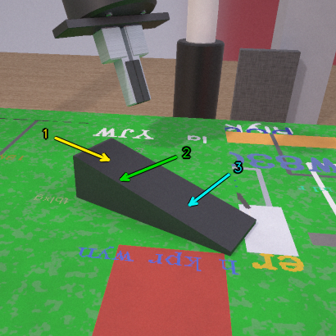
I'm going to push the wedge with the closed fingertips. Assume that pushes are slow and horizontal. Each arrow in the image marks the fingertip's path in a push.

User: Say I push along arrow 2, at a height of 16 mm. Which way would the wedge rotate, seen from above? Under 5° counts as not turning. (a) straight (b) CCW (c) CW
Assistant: b
